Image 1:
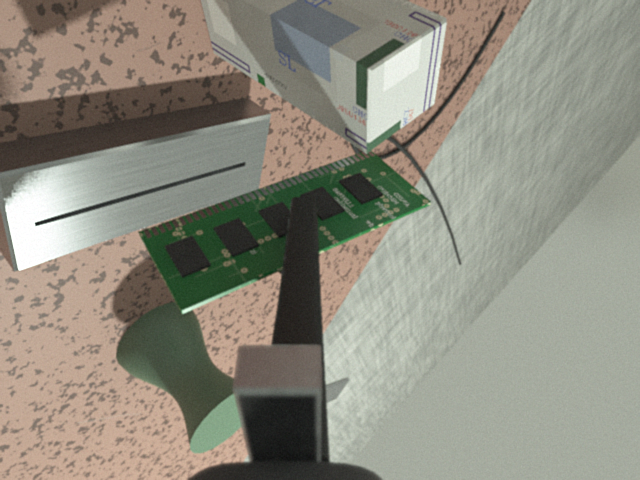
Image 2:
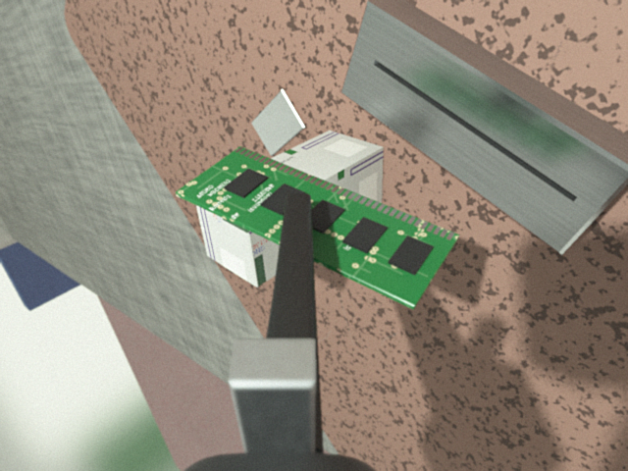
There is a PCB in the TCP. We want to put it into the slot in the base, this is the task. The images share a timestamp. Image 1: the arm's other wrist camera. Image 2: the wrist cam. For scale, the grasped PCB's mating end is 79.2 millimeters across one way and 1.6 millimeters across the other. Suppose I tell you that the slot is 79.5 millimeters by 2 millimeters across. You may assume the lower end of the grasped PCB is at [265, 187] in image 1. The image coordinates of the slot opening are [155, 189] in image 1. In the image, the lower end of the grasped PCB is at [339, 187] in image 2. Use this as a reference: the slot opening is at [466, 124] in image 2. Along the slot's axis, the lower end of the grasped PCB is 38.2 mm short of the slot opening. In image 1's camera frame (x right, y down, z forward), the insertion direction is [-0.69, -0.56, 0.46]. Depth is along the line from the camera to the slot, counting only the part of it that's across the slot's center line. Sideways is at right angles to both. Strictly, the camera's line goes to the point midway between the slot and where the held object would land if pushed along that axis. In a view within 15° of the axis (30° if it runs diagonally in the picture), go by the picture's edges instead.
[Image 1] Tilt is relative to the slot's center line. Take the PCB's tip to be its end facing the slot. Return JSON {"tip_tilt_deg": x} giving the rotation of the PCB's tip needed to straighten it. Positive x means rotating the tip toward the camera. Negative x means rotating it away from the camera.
{"tip_tilt_deg": 8}
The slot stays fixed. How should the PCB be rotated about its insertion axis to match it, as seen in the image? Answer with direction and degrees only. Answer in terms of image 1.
clockwise 12 degrees
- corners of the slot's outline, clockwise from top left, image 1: [39, 220], [242, 162], [242, 166], [39, 225]
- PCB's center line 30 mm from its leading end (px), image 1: [317, 248]
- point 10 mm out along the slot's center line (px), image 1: [170, 205]
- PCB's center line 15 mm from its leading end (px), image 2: [314, 213]
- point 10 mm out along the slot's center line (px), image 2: [449, 134]
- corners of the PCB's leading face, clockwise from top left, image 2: [244, 147], [454, 231], [452, 236], [244, 151]
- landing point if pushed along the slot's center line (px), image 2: [409, 147]
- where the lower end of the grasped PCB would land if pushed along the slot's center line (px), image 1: [194, 130]
